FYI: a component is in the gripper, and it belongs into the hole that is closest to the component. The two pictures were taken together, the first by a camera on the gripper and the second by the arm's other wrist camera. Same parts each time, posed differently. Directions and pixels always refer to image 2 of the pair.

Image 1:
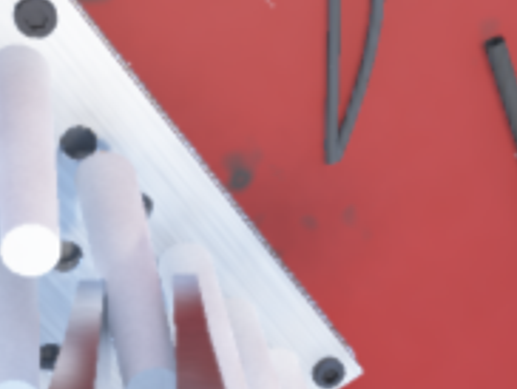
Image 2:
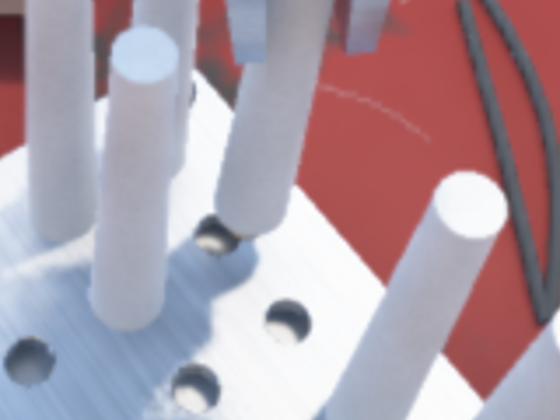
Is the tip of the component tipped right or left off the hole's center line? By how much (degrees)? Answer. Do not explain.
0°

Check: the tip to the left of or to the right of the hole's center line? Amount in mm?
Right, 3.5 mm
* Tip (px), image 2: (246, 222)
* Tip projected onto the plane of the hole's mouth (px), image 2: (241, 242)
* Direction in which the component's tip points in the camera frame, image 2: [-0.07, 0.62, 0.78]

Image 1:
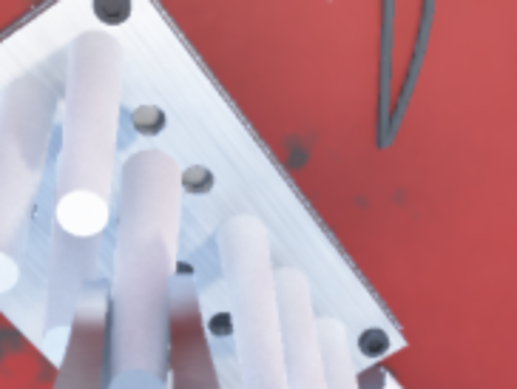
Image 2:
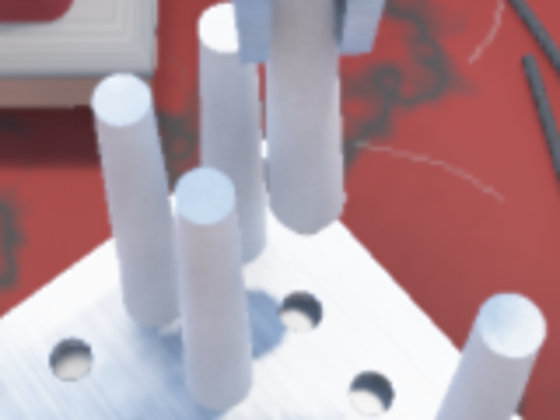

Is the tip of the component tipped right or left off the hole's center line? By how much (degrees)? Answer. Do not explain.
Right, 2°
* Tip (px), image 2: (306, 219)
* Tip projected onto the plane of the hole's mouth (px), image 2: (302, 289)
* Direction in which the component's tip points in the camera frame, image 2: [0.08, 0.61, 0.79]

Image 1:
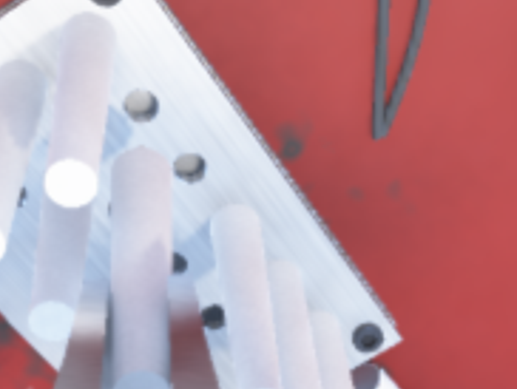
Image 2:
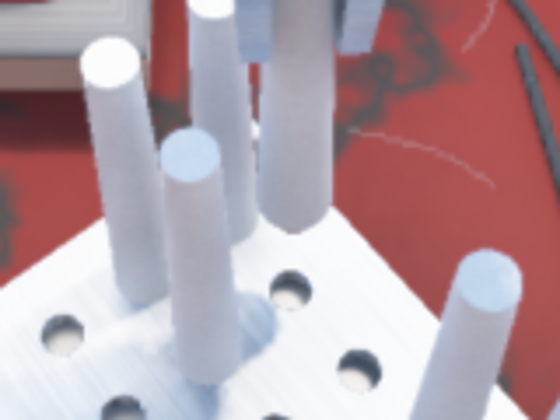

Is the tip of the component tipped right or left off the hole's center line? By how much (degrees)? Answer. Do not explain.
0°

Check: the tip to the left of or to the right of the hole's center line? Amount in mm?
0.0 mm
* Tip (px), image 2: (293, 217)
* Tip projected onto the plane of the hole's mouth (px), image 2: (290, 289)
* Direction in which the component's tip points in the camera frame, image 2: [0.05, 0.61, 0.79]

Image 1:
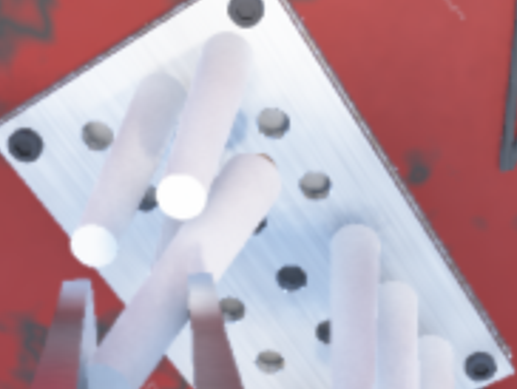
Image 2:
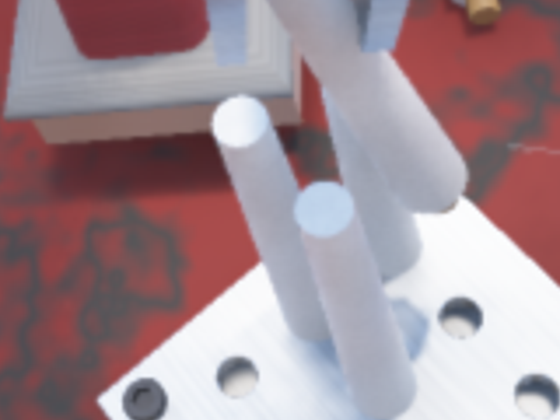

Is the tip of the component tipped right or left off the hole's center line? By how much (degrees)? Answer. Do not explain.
Right, 11°
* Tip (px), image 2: (441, 197)
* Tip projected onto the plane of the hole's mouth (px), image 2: (457, 286)
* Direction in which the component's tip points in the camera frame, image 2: [0.41, 0.54, 0.73]

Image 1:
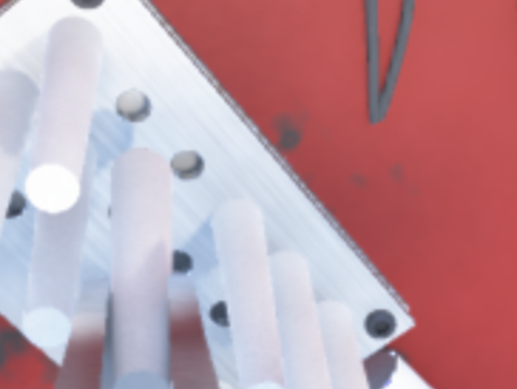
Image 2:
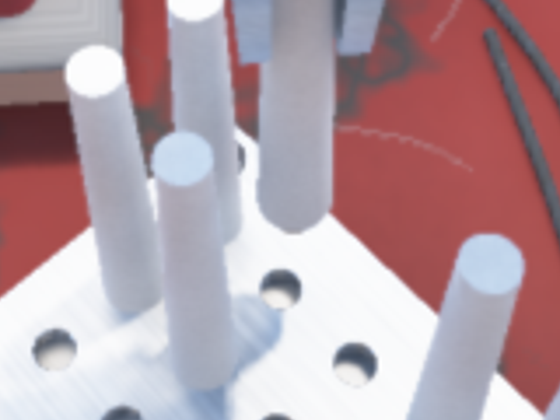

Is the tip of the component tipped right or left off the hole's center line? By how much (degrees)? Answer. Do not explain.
0°

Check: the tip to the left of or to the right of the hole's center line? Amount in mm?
Right, 1.5 mm
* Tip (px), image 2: (293, 217)
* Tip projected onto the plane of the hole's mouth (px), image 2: (291, 289)
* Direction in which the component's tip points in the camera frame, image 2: [0.05, 0.61, 0.79]
